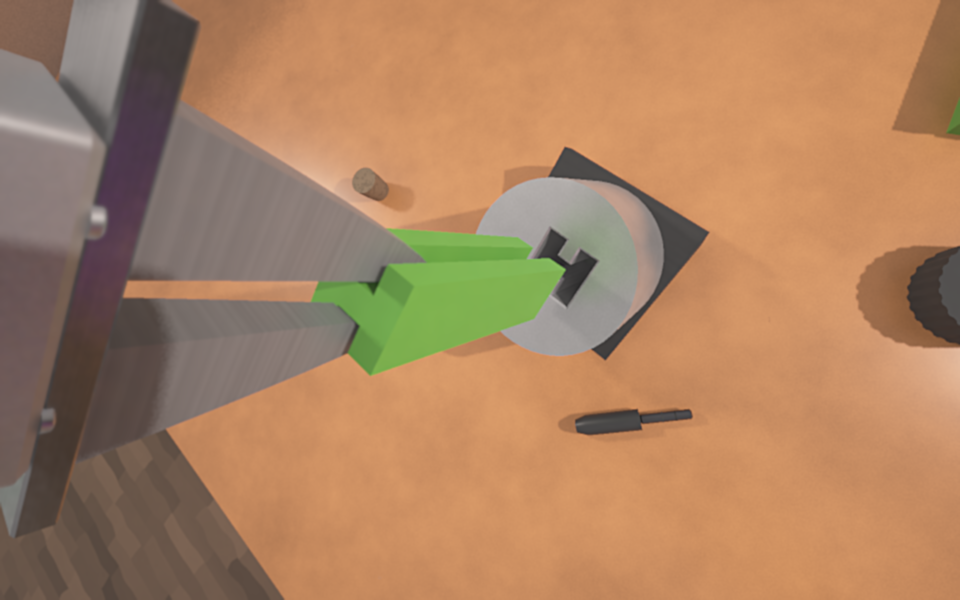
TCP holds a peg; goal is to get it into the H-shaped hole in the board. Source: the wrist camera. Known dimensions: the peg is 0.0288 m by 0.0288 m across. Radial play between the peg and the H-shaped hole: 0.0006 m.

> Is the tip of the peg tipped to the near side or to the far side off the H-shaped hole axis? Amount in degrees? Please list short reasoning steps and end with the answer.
Tip at x=526, y=278
50 mm back along its center line: x=473, y=285
If it were straight, that would be at x=467, y=298
The difference has a component of 9.2 px to the near side
At about 2.07 px/mm, that's 9.2 / 2.07 = 4.4 mm
Its tail end leans asin(4.4 / 50) = 5° that way, so its tip points to the far side
=> Far side, 5°

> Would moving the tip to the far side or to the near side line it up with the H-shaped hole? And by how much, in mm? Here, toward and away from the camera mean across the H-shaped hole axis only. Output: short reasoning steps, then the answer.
Tip at x=526, y=278, H-shaped hole at x=558, y=268
Gap along the axis ≈ 24.2 mm
Pushed straight in, it lands at x=546, y=270
Its miss has a component of 11.6 px to the far side
Scale that way ≈ 1.74 px/mm
Offset = 11.6 / 1.74 = 6.7 mm
=> Near side, 6.7 mm

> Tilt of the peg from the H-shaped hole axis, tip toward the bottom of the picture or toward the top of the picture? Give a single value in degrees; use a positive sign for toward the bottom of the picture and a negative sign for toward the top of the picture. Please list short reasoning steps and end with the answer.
Tip at x=526, y=278
50 mm back along its center line: x=473, y=285
If it were straight, that would be at x=467, y=298
The difference has a component of 10.9 px toward the top of the picture
At about 2.58 px/mm, that's 10.9 / 2.58 = 4.2 mm
Its tail end leans asin(4.2 / 50) = 5° that way, so its tip points toward the bottom of the picture
=> 5
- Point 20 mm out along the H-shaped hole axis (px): x=541, y=274
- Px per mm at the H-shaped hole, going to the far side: 1.8
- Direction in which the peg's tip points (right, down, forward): [0.50, -0.10, 0.86]
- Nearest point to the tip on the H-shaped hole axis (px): x=538, y=275
